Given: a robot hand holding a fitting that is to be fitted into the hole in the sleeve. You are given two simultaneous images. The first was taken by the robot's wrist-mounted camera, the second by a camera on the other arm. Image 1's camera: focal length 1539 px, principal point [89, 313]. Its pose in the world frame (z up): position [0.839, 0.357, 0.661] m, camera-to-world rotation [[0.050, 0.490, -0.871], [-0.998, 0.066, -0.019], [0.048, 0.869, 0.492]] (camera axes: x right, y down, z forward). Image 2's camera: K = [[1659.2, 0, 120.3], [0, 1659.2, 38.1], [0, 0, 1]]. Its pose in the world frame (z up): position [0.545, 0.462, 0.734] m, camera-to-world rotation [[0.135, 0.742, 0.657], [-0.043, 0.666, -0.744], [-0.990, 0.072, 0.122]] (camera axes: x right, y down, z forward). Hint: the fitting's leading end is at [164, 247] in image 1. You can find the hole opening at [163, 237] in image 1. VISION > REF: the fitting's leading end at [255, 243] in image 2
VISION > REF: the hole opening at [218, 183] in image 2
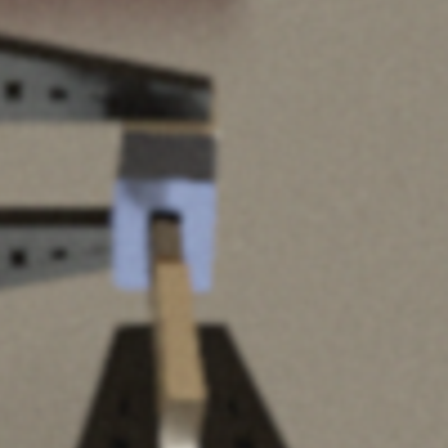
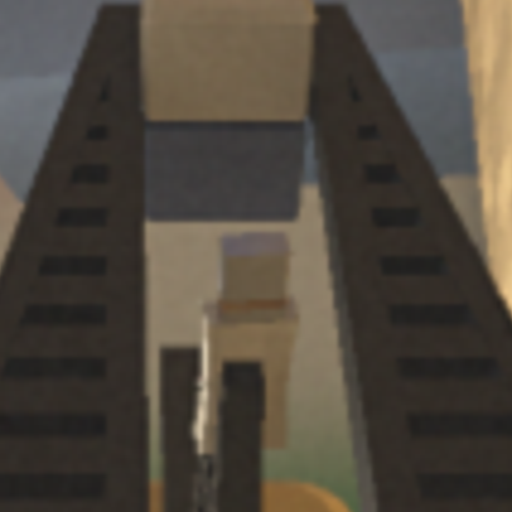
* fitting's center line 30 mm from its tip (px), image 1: [177, 416]
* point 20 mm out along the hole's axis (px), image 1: [156, 336]
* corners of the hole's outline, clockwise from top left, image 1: [148, 209], [180, 211], [178, 263], [147, 262]
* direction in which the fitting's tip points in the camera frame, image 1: [-0.01, -0.60, 0.80]
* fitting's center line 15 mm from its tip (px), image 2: [248, 336]
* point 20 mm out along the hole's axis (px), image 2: [212, 324]
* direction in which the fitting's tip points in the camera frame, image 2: [0.00, -0.78, -0.63]
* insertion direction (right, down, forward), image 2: [0.00, -0.83, -0.56]
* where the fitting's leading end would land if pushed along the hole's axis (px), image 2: [259, 181]
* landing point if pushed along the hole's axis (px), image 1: [166, 208]

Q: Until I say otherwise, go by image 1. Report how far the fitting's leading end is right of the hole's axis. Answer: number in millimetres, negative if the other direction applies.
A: 0.1

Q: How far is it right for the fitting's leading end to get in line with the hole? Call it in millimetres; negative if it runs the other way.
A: -0.1

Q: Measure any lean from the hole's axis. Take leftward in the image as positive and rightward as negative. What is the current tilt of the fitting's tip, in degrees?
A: 5°

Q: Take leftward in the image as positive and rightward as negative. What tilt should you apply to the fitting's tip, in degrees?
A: -5°

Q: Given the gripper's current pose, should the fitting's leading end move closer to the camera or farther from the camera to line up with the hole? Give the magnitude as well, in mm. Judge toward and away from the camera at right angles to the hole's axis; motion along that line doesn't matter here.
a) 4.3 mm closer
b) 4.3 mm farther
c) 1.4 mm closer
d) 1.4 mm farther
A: b

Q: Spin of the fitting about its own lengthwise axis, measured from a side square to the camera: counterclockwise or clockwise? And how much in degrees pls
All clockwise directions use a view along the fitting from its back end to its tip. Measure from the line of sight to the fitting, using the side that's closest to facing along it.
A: clockwise, 11°
